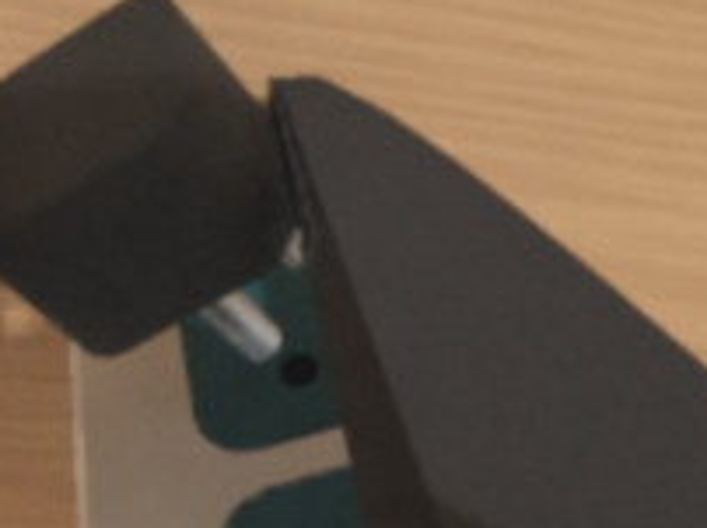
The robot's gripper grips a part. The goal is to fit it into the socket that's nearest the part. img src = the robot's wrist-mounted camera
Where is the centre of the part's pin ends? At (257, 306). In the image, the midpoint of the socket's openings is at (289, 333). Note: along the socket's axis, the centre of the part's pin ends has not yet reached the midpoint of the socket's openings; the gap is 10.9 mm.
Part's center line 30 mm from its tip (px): (107, 154)
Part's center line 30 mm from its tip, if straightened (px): (194, 119)
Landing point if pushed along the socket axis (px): (276, 362)

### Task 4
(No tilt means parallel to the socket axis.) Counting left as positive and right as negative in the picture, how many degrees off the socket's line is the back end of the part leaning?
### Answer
19°

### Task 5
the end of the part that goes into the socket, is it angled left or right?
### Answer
right

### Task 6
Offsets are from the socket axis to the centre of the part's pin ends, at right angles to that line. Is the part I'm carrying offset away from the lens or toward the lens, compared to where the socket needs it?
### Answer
It's offset toward the lens.

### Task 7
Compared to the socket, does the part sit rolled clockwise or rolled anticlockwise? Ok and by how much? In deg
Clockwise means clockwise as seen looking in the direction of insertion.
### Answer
Clockwise, 2°
